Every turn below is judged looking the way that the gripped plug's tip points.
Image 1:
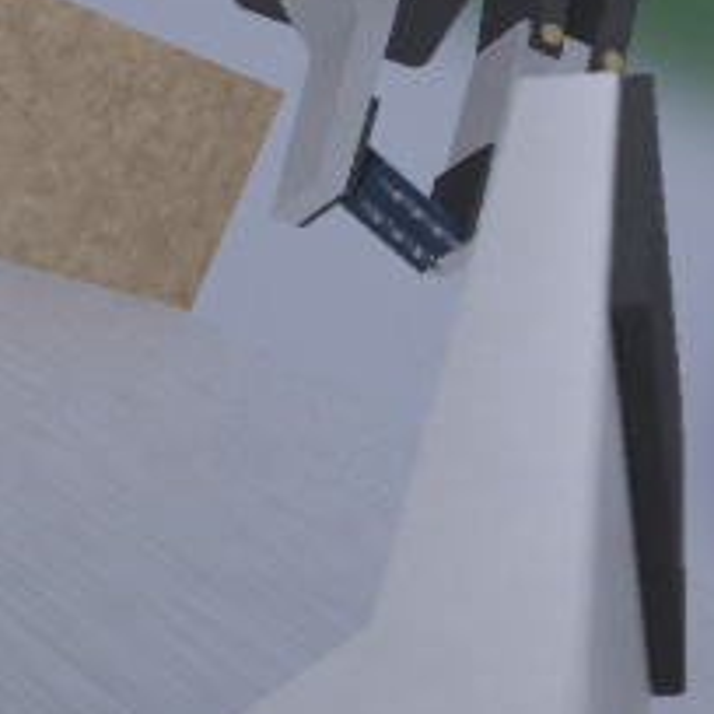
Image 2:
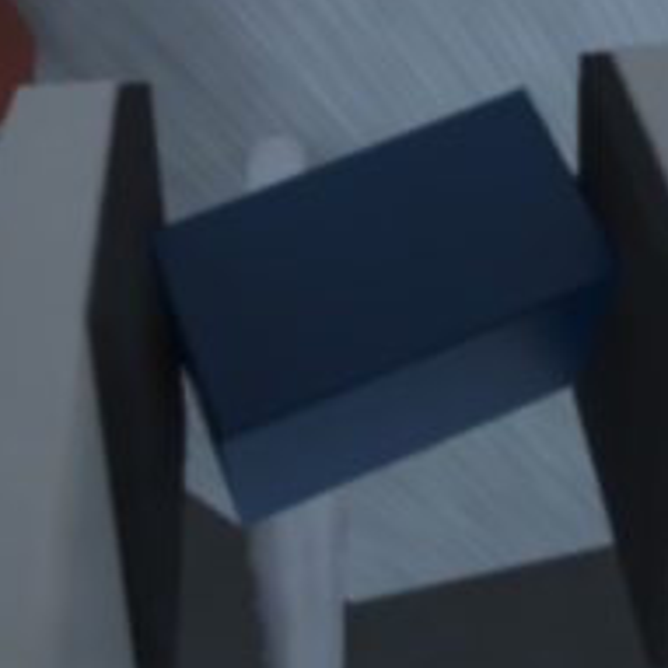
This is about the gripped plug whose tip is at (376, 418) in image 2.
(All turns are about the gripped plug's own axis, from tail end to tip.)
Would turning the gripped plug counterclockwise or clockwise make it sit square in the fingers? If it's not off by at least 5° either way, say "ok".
clockwise
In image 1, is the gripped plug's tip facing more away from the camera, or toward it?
toward
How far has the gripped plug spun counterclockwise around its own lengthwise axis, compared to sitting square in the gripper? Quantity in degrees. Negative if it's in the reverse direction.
18.7
